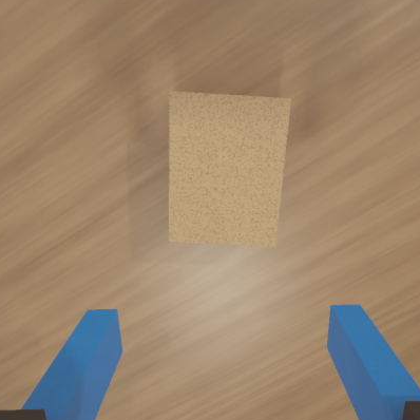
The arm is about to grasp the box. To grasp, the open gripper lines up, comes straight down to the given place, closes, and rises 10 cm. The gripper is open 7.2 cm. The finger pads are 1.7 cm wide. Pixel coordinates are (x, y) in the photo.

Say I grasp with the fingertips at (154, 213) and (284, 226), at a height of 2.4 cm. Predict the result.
It's held firmly, and lifts cleanly.
